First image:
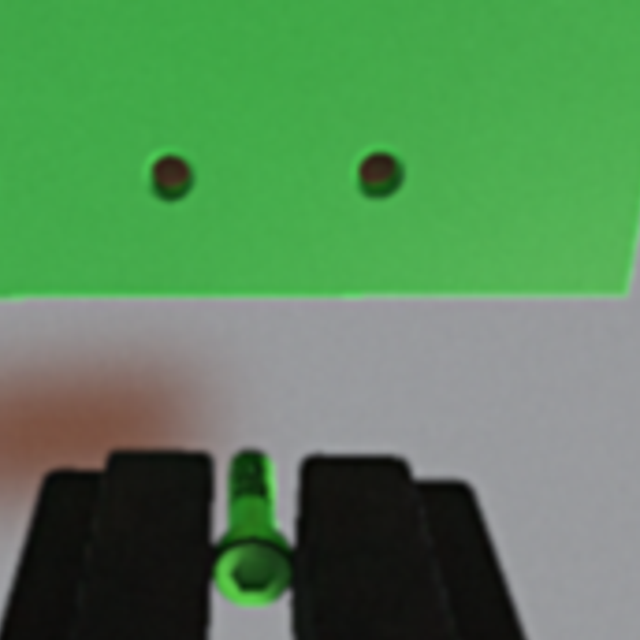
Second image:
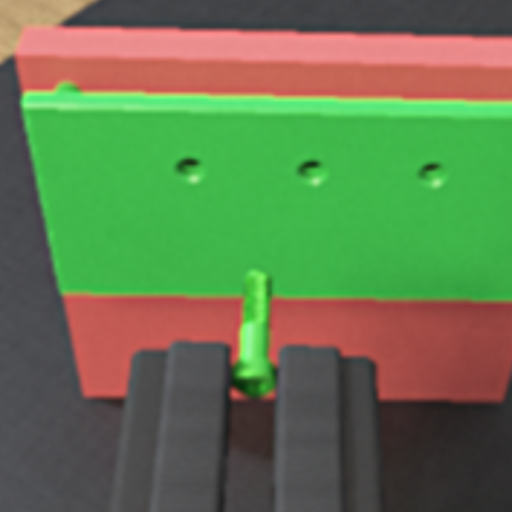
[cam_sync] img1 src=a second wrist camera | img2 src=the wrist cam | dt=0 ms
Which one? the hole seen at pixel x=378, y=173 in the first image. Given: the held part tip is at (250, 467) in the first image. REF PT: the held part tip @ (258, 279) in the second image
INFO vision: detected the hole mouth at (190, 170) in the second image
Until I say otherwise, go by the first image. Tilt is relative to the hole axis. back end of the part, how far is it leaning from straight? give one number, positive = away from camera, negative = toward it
-3°
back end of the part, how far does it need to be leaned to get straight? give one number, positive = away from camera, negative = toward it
+3°
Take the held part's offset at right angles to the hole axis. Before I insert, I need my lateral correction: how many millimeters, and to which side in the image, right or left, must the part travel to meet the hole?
15 mm, right
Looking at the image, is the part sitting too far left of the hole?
Yes
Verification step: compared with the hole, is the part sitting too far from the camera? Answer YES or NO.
YES
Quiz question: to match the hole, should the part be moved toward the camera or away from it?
Toward it
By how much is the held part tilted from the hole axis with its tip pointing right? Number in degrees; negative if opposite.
-1
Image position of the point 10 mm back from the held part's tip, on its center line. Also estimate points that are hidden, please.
(251, 523)
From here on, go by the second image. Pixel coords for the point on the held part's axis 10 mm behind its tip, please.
(255, 336)
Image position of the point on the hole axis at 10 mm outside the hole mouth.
(185, 208)
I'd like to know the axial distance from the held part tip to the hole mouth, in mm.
39
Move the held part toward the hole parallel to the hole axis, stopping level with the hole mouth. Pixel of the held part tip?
(264, 112)
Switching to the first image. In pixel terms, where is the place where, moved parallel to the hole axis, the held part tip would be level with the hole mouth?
(249, 294)
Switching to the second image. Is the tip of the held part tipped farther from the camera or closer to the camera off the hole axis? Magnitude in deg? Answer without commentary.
3° closer
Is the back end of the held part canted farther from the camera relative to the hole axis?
Yes
